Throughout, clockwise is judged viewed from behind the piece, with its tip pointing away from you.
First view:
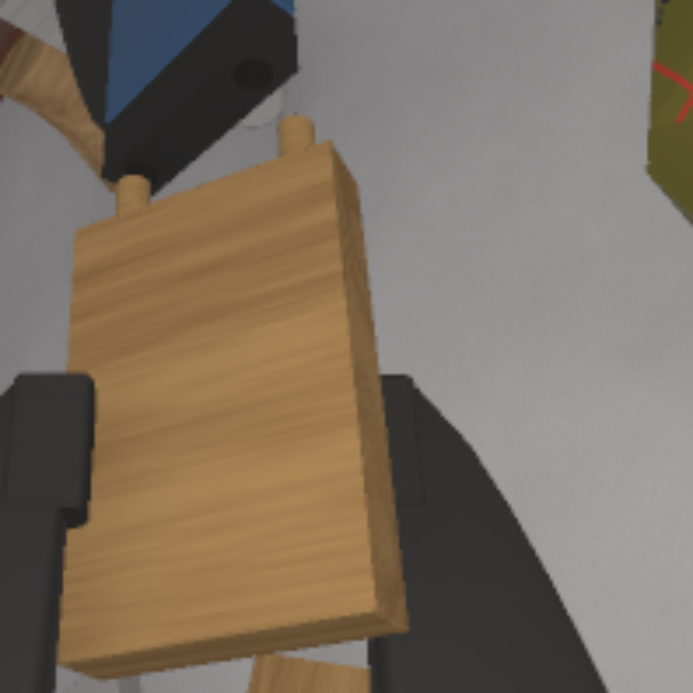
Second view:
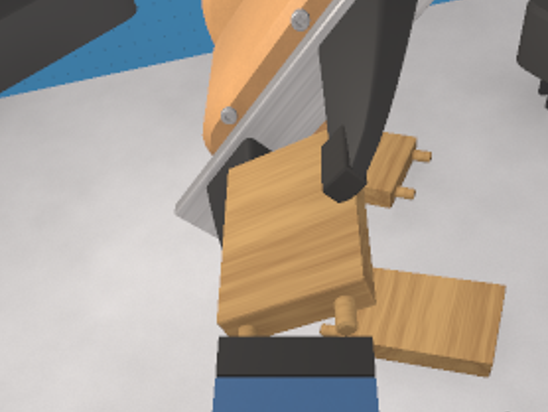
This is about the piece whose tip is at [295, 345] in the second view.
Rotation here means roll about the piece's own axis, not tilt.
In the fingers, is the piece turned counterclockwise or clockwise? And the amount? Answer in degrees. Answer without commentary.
counterclockwise, 28 degrees
